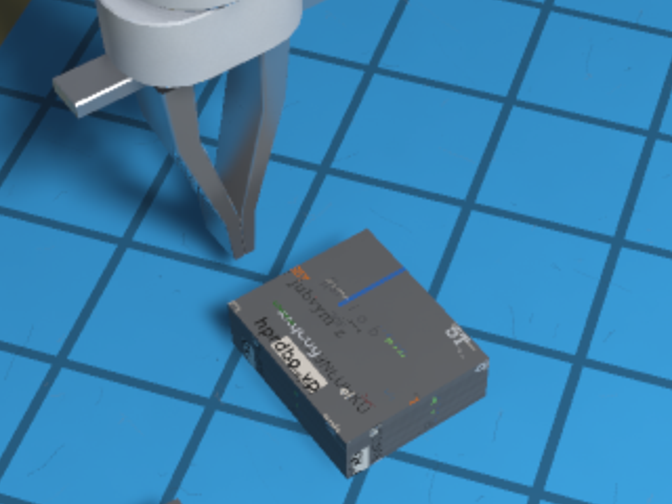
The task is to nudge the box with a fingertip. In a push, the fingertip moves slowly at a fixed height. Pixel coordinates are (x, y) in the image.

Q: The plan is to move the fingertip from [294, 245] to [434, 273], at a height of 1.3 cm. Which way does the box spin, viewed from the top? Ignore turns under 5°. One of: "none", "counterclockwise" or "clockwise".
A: clockwise
